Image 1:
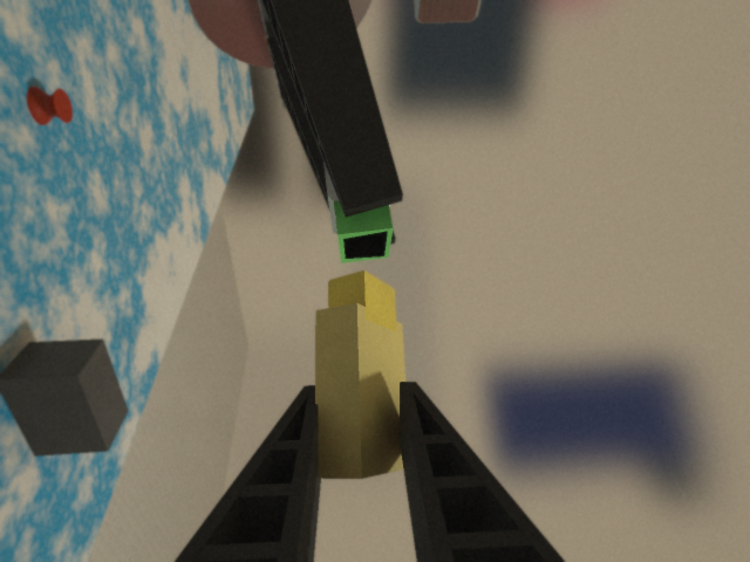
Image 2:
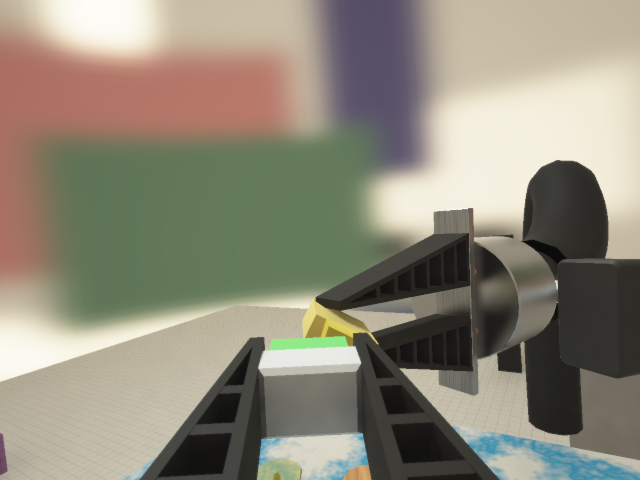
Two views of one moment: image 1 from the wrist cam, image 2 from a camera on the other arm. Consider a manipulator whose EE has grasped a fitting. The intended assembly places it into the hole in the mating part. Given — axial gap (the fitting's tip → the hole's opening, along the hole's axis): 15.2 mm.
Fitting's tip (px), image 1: x=361, y=283
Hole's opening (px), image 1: x=365, y=247
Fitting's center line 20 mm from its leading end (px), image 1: x=363, y=358
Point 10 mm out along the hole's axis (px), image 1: x=369, y=278
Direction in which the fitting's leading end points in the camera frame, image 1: [-0.04, -0.95, 0.31]
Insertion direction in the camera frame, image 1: [-0.14, -0.94, 0.31]
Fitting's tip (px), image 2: x=343, y=350
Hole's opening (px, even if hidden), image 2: x=309, y=362
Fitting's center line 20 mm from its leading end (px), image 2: x=338, y=335
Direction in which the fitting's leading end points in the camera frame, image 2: [0.04, 0.02, -1.00]
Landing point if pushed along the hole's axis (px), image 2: x=349, y=370
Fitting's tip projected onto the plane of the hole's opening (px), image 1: x=354, y=231
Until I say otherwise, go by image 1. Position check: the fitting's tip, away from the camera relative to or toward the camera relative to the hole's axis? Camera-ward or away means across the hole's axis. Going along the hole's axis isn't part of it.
Toward
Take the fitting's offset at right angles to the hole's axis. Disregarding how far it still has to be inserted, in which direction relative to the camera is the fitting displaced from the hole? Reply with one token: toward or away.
toward
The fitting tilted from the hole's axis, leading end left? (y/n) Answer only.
No
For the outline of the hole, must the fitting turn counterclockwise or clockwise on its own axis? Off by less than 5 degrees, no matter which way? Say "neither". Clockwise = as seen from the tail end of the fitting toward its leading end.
Clockwise
